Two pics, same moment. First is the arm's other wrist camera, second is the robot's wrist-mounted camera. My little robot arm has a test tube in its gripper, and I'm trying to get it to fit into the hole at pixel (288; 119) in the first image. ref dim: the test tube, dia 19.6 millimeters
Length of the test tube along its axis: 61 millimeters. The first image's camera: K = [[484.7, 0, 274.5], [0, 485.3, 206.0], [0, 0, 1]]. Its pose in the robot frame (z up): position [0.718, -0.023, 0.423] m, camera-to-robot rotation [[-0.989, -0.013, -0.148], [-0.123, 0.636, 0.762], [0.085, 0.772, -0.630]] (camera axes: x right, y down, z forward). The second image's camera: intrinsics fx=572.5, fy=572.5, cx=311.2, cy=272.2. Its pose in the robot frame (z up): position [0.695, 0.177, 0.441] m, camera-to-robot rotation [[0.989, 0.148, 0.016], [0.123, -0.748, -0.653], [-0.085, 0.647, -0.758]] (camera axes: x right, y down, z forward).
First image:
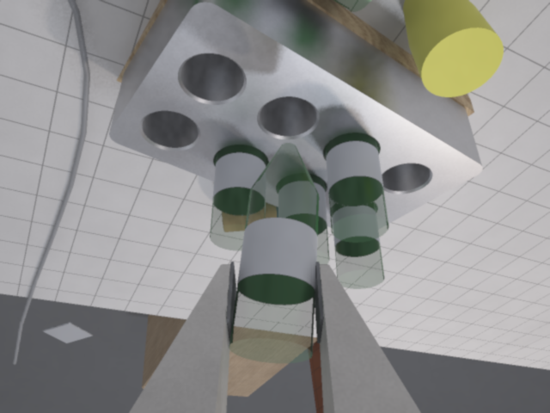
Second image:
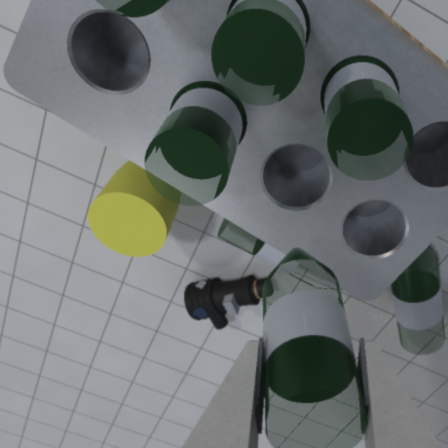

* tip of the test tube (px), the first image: [288, 148]
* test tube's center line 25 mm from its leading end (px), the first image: [282, 218]
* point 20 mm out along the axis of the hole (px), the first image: [289, 164]
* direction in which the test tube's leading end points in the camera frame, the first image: [0.08, -0.84, 0.54]
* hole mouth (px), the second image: [296, 178]
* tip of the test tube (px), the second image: [296, 255]
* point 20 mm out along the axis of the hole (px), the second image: [294, 209]
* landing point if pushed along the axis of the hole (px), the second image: [298, 215]
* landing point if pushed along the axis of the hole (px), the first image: [287, 92]
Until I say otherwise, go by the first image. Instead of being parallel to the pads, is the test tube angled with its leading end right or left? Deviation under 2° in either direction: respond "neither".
right
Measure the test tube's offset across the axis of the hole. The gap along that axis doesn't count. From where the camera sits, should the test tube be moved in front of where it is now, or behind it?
behind
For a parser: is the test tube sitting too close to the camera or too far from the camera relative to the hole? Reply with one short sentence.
It is too close to the camera.
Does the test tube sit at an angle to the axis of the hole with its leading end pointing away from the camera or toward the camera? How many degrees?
0°
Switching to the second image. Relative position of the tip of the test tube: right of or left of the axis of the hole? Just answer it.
right
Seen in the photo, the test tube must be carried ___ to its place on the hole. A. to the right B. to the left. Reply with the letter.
B
